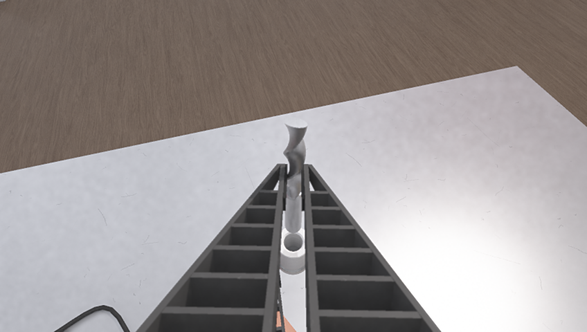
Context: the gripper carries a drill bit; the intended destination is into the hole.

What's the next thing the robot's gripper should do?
It's lined up and straight, so slide it straight in.
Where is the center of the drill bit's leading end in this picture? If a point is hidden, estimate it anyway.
(293, 225)
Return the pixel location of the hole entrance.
(293, 241)
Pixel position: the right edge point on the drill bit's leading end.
(299, 226)
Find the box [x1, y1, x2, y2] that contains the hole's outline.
[283, 232, 302, 251]
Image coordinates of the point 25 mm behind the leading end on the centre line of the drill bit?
(293, 207)
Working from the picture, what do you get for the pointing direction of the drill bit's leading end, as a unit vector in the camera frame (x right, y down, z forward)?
[-0.01, 0.49, 0.87]
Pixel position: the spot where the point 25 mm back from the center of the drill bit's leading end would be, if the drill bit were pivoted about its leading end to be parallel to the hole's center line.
(293, 207)
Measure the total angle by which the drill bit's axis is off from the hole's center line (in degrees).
0
